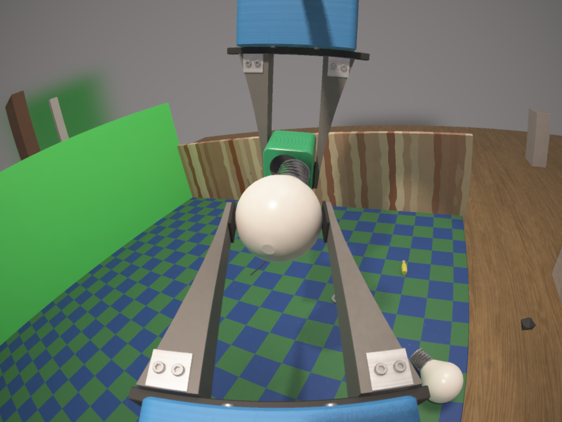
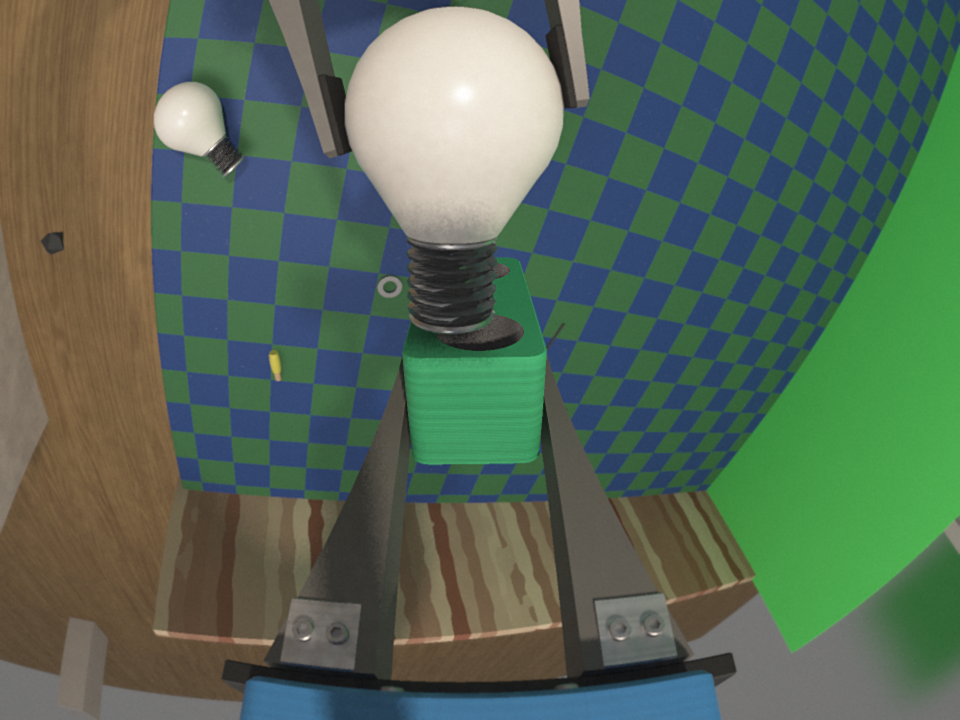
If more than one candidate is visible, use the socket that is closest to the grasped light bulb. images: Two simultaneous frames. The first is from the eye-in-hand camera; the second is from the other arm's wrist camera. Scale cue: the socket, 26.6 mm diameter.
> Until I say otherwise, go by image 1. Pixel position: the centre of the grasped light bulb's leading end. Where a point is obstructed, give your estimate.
(294, 172)

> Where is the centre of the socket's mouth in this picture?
(285, 168)

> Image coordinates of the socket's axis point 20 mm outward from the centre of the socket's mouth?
(281, 182)

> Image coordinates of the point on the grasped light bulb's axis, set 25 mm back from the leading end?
(288, 189)

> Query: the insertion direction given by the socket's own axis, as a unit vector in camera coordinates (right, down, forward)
[0.18, -0.63, 0.76]

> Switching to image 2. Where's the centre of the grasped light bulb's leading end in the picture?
(451, 316)

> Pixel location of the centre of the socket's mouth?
(479, 330)

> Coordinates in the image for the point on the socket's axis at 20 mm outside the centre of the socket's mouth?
(479, 267)

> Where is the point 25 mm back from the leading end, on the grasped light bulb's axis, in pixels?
(452, 234)

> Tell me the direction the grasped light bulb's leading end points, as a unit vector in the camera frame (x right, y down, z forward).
[-0.03, 0.87, 0.49]

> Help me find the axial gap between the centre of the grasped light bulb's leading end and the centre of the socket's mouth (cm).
0.5 cm

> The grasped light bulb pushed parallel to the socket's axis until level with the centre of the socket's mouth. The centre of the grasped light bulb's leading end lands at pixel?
(451, 331)

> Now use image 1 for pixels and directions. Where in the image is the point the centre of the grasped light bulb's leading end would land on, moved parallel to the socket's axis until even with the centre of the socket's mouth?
(295, 169)

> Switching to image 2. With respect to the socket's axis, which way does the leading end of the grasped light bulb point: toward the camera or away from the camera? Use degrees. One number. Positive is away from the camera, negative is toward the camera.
1

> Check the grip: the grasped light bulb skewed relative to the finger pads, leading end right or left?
Left

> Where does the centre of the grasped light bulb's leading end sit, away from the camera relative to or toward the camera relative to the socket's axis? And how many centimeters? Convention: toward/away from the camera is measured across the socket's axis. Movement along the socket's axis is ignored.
0.0 cm

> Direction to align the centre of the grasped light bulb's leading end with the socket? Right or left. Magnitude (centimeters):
Right, 0.8 cm

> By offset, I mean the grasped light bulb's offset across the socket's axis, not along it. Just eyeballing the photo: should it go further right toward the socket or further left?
It should go further right.

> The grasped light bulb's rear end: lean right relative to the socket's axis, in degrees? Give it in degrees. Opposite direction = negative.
2

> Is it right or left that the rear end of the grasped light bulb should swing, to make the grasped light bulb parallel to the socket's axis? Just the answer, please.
Left

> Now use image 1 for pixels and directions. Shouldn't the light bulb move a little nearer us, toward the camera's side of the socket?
No

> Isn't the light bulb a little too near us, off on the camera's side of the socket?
Yes
